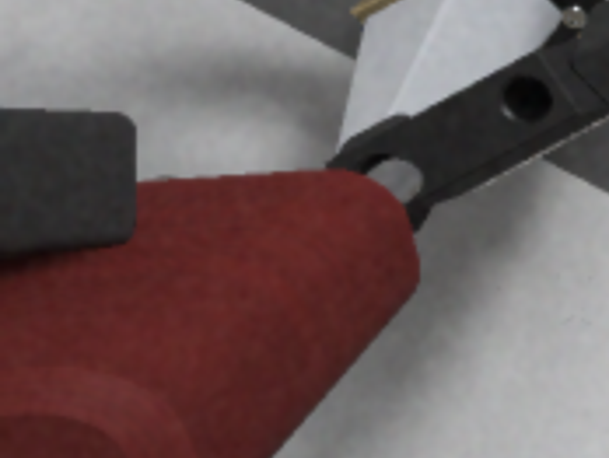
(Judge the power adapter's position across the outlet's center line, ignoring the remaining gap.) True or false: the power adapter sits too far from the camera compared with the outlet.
True

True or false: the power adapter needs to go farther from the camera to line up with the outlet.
False

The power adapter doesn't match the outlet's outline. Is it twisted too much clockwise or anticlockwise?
clockwise

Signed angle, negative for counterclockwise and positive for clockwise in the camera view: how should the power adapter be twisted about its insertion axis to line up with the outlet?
-28°

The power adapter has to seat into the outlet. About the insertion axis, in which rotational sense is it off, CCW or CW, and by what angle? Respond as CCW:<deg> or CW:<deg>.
CW:28

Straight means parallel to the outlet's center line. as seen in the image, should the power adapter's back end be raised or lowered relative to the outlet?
it should be raised.

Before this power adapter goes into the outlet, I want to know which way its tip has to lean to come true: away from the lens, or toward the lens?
Toward the lens
